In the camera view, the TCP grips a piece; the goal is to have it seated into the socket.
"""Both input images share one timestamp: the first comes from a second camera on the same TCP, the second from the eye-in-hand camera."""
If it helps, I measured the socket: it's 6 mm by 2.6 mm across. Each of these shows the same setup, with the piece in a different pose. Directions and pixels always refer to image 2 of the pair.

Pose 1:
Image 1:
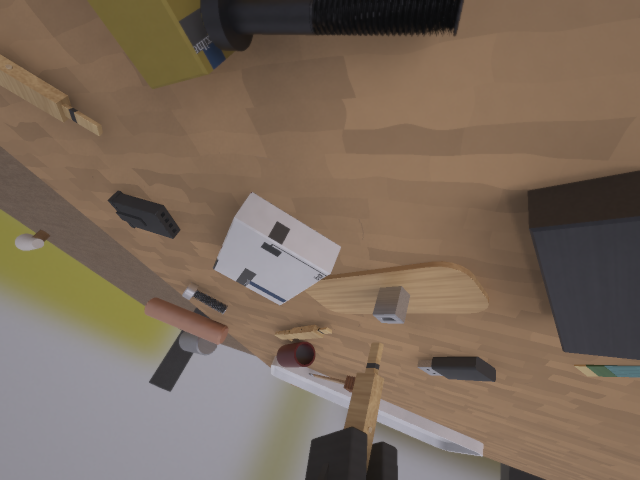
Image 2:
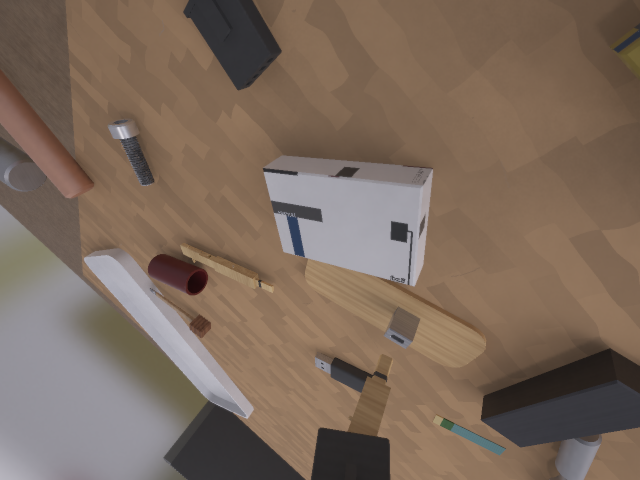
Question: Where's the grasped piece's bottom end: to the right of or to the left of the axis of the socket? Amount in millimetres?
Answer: Left, 1 mm

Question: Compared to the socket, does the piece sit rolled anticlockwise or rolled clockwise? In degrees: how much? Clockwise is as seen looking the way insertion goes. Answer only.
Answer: Anticlockwise, 9°

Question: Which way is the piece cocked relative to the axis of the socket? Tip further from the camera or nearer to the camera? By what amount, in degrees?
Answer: 0°

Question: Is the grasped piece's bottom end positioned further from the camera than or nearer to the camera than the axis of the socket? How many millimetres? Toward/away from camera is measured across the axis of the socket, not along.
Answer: Nearer, 1 mm

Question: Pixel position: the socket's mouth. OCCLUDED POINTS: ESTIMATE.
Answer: (397, 339)

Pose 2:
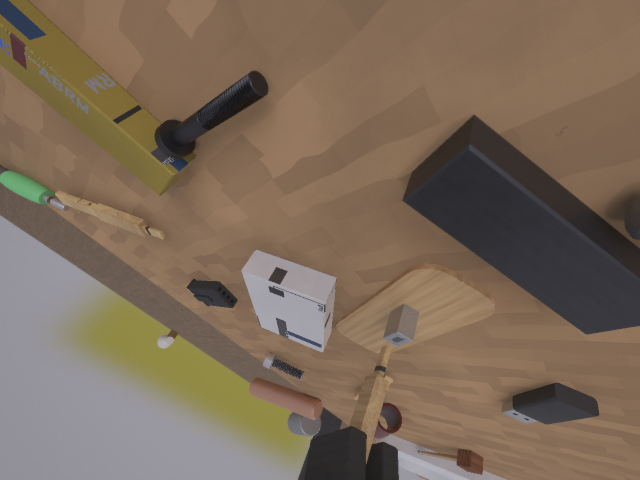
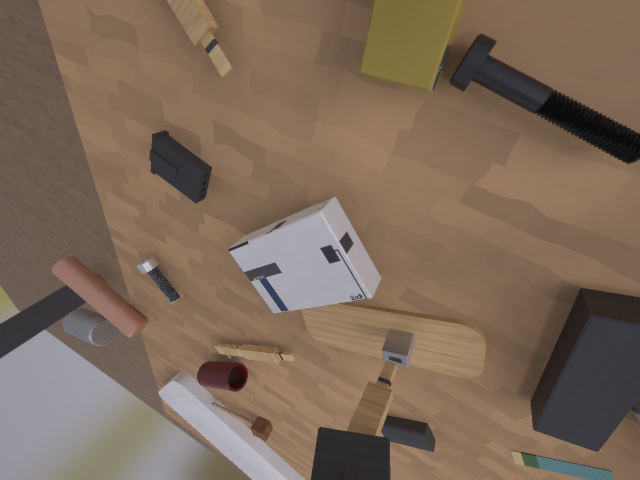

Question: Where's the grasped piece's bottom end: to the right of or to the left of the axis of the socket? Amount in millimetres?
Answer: Left, 1 mm

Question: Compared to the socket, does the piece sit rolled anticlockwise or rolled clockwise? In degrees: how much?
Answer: Clockwise, 1°

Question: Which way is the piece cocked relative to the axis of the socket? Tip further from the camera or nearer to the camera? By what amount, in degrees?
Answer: Nearer, 1°

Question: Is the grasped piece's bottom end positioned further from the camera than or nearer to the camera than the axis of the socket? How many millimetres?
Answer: Nearer, 4 mm

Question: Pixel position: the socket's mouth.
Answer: (394, 359)

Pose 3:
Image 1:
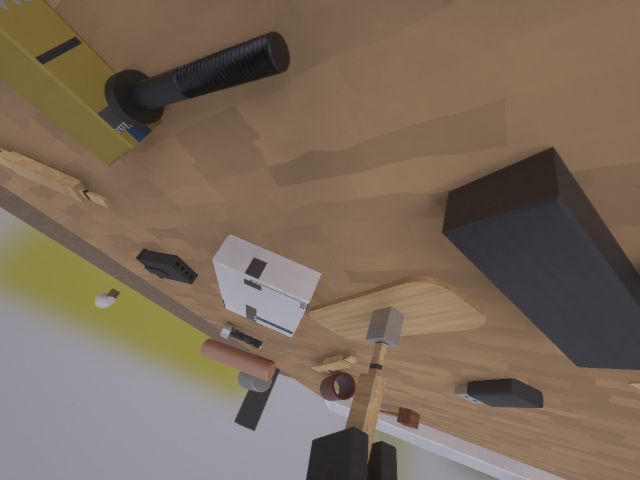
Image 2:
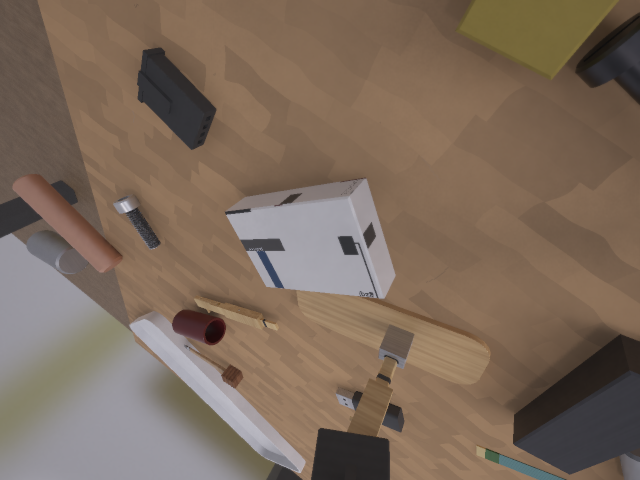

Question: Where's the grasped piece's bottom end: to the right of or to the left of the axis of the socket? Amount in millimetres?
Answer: 0 mm

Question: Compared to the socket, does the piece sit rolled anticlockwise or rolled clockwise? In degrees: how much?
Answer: 0°

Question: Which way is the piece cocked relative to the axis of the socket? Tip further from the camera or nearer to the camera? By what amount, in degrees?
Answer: 0°

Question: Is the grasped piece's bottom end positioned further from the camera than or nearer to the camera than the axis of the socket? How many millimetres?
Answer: 0 mm

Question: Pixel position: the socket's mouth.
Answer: (391, 359)

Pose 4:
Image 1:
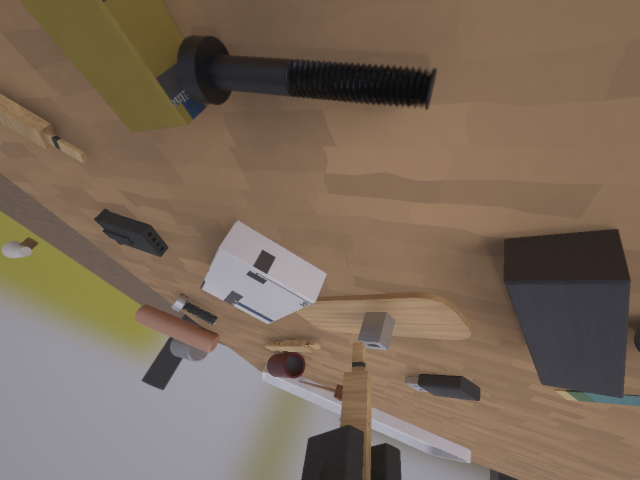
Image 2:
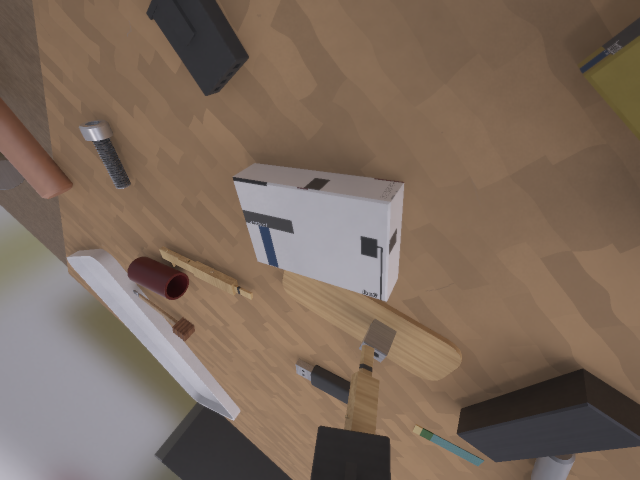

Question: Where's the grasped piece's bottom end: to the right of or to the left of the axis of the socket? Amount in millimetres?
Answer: Left, 2 mm

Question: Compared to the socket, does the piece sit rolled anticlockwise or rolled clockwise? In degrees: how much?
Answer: Clockwise, 15°

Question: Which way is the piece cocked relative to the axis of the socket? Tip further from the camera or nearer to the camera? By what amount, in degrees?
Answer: Nearer, 3°

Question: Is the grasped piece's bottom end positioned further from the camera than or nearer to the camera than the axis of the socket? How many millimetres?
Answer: Nearer, 5 mm

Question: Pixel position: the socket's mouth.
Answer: (372, 352)
